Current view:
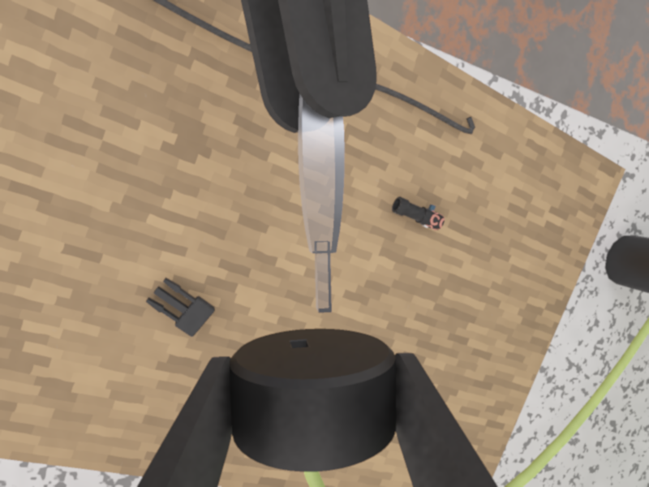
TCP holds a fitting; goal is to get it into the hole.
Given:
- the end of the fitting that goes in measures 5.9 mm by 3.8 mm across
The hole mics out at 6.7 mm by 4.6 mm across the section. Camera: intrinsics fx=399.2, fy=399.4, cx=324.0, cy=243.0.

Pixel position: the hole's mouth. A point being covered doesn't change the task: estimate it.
(299, 343)
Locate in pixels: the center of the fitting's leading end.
(323, 310)
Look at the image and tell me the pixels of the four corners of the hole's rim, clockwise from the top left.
(290, 340), (306, 339), (309, 346), (292, 347)
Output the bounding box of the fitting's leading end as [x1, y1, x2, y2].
[316, 307, 331, 313]
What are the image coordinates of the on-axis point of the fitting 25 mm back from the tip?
(321, 223)
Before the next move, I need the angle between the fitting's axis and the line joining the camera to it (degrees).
77.1°
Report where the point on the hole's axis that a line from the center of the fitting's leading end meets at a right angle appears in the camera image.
(298, 313)
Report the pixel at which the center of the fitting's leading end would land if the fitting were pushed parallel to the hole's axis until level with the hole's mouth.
(324, 339)
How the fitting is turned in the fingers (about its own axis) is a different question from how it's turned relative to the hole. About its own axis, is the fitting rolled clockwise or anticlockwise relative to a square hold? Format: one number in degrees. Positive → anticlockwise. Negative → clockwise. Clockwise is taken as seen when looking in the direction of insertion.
-24.0
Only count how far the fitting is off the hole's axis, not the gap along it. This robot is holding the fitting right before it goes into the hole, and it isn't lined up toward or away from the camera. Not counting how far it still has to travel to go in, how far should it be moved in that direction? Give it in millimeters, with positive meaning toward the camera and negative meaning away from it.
+3.0 mm
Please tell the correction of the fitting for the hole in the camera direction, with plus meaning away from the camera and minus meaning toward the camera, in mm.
-3.0 mm
